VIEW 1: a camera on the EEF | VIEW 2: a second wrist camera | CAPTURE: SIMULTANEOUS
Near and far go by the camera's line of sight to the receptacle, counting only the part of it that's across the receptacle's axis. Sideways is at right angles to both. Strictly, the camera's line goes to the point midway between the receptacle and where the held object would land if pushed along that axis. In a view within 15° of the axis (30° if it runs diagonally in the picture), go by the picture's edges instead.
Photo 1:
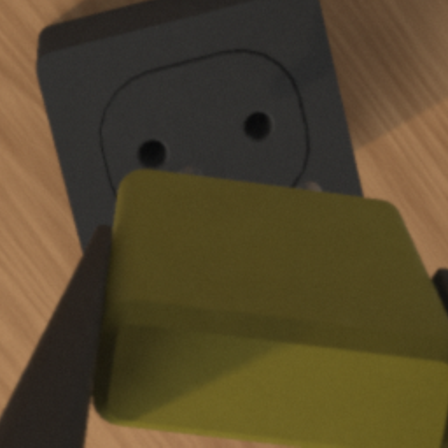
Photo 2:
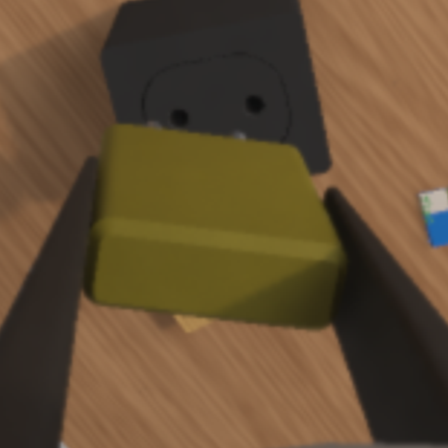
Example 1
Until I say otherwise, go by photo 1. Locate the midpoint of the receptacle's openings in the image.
x=206, y=140

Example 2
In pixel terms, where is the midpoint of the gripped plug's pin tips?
x=249, y=185

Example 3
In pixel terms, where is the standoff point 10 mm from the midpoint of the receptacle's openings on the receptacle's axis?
x=213, y=153

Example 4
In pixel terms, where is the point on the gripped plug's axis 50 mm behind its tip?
x=273, y=338

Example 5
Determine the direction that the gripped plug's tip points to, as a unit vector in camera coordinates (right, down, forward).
[-0.03, -0.19, 0.98]

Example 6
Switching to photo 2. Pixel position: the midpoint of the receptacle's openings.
x=215, y=112

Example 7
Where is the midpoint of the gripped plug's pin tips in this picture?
x=193, y=134

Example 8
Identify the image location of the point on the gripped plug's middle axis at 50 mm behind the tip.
x=210, y=243

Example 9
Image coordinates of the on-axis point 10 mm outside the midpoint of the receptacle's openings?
x=214, y=131

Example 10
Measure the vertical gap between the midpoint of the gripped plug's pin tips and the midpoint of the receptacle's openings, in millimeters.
18.5 mm

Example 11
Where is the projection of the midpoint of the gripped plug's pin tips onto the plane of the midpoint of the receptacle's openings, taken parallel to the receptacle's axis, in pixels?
x=197, y=99

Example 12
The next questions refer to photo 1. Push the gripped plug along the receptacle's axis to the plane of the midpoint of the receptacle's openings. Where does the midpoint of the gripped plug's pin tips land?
x=232, y=157

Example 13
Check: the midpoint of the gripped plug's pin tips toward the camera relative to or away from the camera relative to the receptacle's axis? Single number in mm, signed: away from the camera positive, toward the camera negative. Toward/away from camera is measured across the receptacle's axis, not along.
5.1

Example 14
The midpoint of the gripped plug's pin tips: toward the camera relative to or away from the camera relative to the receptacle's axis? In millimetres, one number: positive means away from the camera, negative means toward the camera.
5.1

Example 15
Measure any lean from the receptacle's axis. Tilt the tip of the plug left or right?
Left

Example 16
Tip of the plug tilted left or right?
Right

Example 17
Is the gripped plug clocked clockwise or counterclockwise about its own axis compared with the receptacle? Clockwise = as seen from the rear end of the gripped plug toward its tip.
Clockwise

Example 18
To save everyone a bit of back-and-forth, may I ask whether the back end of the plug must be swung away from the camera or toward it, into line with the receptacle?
Toward

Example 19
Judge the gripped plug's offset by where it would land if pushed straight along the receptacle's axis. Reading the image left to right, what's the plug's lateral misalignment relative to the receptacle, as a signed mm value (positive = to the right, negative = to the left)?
+2.4 mm
